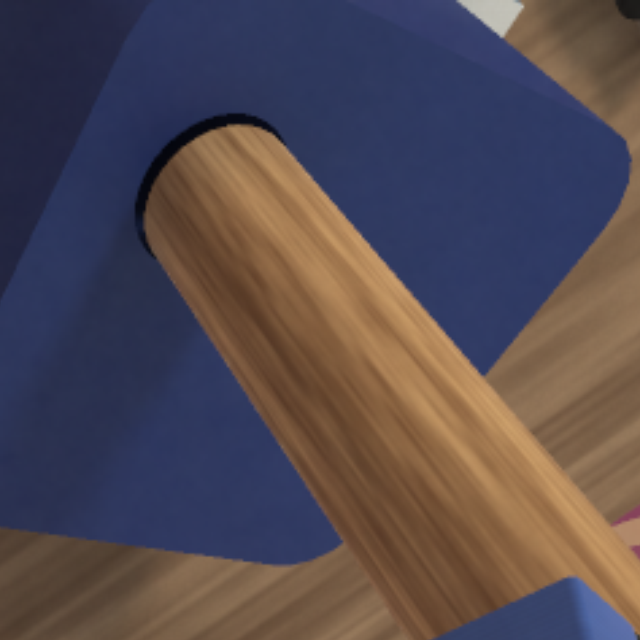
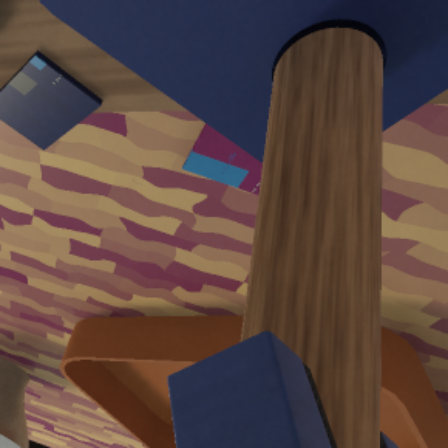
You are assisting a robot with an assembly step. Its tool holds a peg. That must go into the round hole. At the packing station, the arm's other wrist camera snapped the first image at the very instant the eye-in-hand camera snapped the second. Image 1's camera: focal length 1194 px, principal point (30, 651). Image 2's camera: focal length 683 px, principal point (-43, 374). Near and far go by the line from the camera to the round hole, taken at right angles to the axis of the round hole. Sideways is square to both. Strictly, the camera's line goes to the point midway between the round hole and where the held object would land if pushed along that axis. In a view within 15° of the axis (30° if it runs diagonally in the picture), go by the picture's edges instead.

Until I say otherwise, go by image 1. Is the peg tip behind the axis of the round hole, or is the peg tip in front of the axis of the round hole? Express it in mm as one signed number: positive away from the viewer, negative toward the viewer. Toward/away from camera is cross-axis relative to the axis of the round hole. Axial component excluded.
0.0
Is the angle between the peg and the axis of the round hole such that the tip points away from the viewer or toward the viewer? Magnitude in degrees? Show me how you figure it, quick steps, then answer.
If it were straight, the peg would be seen about 40° from end-on
It's seen about 40° from end-on
Its rear end leans 40 - 40 = 0°
Answer: 0°
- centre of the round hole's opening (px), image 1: (212, 195)
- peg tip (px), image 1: (218, 202)
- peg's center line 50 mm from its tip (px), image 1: (486, 559)
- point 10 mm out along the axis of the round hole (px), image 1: (254, 250)
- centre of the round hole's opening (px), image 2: (327, 67)
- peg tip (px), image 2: (326, 73)
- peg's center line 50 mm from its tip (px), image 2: (309, 320)
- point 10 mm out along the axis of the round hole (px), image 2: (324, 107)
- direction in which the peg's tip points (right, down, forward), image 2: [0.30, -0.83, 0.47]
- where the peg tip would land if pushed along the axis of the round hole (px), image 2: (326, 67)
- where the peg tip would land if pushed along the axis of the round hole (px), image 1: (213, 195)
